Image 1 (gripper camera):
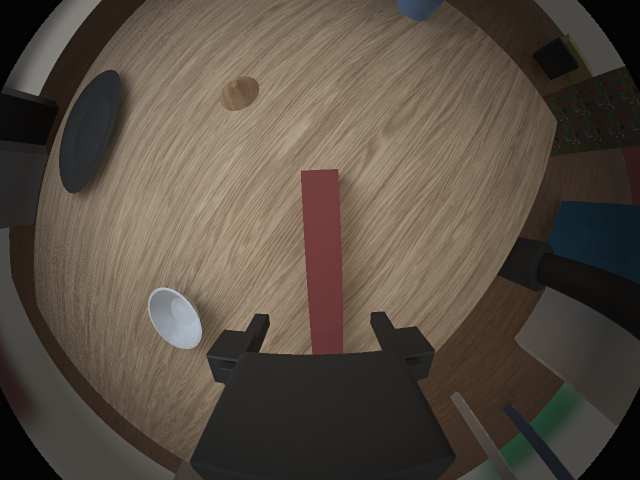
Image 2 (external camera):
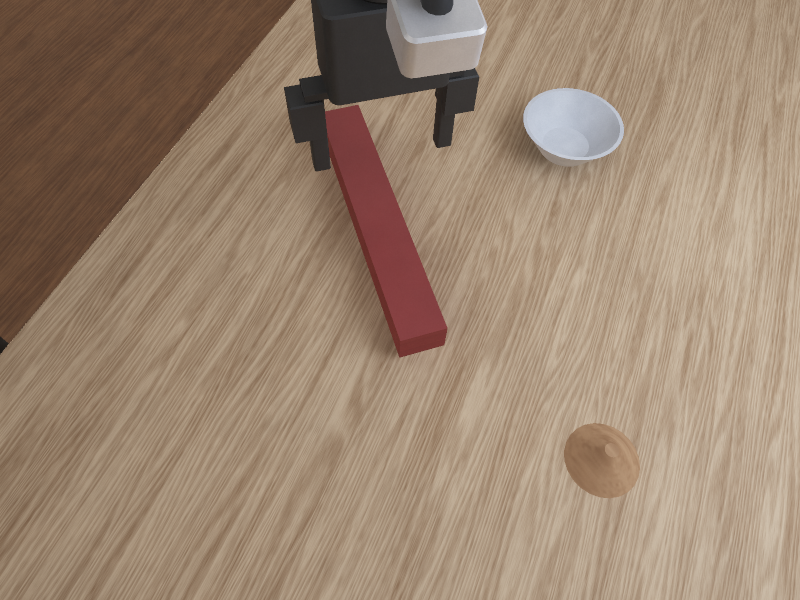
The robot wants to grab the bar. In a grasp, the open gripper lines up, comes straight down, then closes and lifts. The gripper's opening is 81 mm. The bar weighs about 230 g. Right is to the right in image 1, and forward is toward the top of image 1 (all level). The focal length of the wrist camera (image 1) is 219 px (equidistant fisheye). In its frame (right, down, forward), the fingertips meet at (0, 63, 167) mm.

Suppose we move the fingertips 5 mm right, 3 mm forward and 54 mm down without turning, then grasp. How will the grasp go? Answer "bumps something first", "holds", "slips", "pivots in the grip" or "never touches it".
never touches it

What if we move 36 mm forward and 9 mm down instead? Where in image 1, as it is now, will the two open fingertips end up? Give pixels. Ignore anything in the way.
(269, 273) and (370, 271)

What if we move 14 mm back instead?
(271, 332) and (368, 331)

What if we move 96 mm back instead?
(280, 396) and (359, 395)

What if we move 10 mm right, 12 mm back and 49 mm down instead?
(290, 306) and (368, 304)
